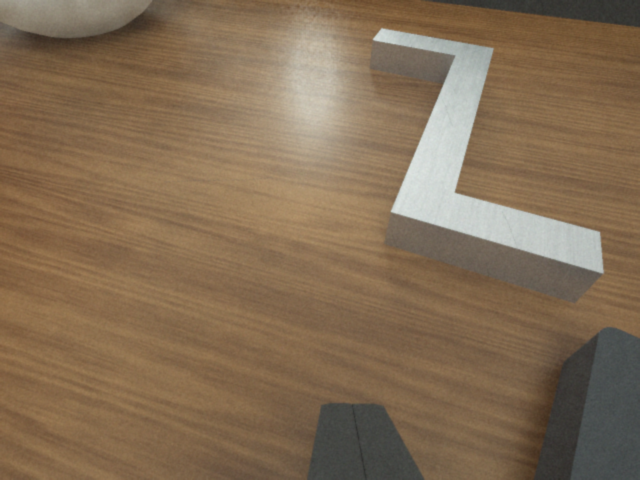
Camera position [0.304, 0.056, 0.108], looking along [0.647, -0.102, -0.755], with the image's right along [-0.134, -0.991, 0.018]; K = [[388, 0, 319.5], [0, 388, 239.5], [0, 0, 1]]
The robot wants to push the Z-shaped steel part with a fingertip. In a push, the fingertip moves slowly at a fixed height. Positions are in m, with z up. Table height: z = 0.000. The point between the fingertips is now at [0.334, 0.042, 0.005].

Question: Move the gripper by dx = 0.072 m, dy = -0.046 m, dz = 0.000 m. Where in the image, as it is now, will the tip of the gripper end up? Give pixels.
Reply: [432, 203]

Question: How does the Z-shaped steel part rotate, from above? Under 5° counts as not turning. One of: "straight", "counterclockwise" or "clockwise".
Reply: straight

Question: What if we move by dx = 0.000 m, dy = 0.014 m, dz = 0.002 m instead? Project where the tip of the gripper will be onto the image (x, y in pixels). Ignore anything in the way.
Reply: [298, 415]
